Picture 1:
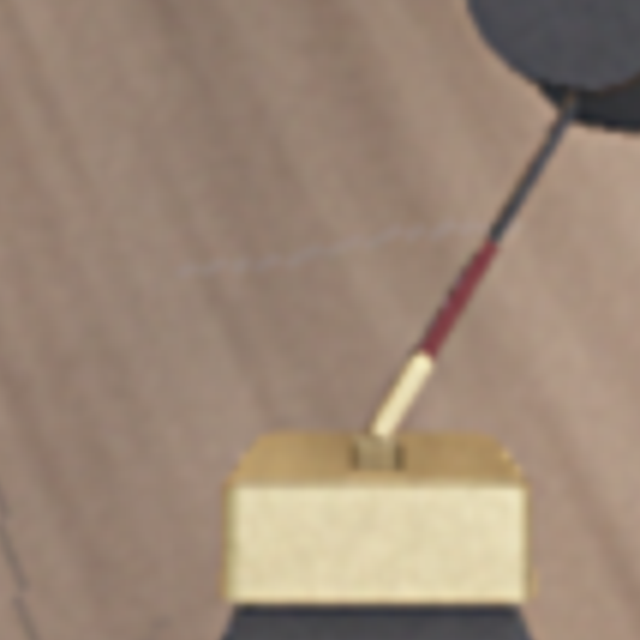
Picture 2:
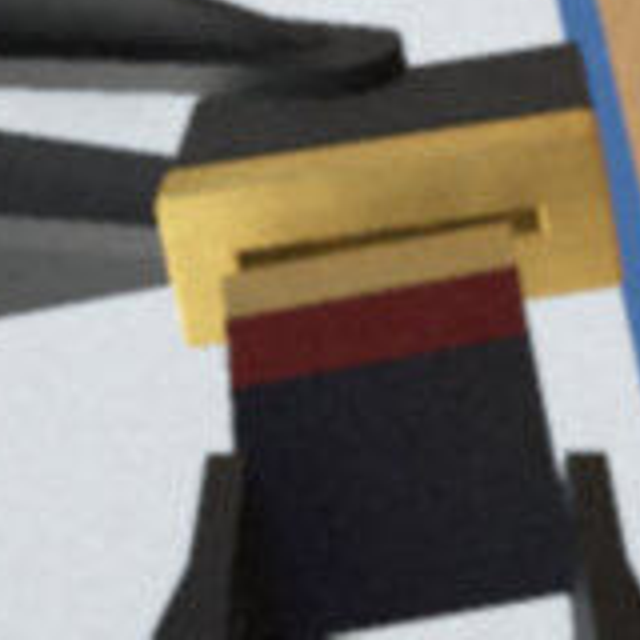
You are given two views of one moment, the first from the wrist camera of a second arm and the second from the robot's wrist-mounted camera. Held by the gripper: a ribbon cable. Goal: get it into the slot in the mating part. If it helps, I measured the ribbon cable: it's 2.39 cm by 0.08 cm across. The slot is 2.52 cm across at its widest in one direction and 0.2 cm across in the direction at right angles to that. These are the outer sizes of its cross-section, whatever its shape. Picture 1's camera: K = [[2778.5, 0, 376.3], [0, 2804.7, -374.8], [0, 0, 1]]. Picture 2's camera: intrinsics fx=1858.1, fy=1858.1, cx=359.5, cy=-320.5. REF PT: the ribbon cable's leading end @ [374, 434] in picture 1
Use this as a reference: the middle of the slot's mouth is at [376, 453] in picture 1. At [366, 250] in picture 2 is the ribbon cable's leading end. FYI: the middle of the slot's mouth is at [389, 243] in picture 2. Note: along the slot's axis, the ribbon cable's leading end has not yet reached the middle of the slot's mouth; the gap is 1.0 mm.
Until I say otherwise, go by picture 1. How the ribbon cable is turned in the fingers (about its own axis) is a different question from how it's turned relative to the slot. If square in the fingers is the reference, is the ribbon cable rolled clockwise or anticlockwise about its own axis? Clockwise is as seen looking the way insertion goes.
Anticlockwise
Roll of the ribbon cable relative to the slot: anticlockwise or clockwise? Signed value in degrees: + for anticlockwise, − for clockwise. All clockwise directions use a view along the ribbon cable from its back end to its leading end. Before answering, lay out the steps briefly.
Across its leading end, its midline runs from [368, 430] to [381, 439]
Matched to the slot, that would run from [368, 430] to [381, 439]
So it's rolled about 0°
=> 0
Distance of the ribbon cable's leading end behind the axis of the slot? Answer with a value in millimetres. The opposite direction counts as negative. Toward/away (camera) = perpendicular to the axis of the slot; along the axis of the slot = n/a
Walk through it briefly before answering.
Picture 1: leading end at [374, 434], slot at [376, 453]
Picture 2: leading end at [366, 250], slot at [389, 243]
Let g be the gap along the axis, d the offset away from picture 1's camera, and s the offset to the right in picture 1
s ≈ -0.1 mm
In picture 1 it looks 0.9 mm out along the axis: 1.0 g + 0.06 d = 0.9
In picture 2 it looks -1.9 mm across the axis (right is positive): 0.97 d + 0.23 s = -1.9
Solving: g = 1.0 mm, d = -1.9 mm
=> -1.9
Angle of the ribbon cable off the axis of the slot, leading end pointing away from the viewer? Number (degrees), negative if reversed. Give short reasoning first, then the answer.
If it were straight, the ribbon cable would be seen about 87° from end-on
It's seen about 90° from end-on
Its back end leans 90 - 87 = 3° away from the viewer, so its leading end points toward the viewer
=> -3
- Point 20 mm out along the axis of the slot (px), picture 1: [376, 49]
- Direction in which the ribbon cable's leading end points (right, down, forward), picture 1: [-0.53, 0.81, -0.24]
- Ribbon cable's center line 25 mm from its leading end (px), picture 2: [404, 554]
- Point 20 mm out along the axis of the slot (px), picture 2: [381, 366]
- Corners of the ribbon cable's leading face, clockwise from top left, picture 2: [224, 274], [506, 221], [507, 227], [226, 279]
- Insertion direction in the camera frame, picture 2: [0.04, -0.14, 0.99]
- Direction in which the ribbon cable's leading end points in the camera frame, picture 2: [-0.11, -0.63, 0.77]
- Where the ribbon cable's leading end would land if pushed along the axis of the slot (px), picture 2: [366, 245]
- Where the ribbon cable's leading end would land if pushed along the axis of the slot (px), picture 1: [374, 455]
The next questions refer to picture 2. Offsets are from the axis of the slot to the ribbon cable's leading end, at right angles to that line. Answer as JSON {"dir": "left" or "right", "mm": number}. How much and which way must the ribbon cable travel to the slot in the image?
{"dir": "right", "mm": 1.9}
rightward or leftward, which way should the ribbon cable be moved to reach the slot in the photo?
rightward
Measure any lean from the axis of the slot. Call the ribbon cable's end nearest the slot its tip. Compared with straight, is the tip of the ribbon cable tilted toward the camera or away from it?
The tip is tilted 31° toward the camera.
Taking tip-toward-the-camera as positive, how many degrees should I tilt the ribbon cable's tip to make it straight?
-31 degrees
